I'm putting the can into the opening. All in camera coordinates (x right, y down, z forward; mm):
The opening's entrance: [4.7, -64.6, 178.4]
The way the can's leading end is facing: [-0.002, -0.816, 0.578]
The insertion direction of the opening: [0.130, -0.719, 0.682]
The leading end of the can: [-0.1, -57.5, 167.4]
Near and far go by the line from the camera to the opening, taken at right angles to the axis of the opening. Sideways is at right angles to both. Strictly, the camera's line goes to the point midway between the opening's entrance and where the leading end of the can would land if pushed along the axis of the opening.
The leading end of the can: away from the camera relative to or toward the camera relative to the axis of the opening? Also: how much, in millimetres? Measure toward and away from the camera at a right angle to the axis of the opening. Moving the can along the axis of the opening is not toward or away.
toward, 2.3 mm

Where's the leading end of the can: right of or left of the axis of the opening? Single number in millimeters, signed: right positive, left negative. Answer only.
-3.7

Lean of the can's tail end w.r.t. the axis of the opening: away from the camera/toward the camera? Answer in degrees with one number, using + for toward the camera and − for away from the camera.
-6.4

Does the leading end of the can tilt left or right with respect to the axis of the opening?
left
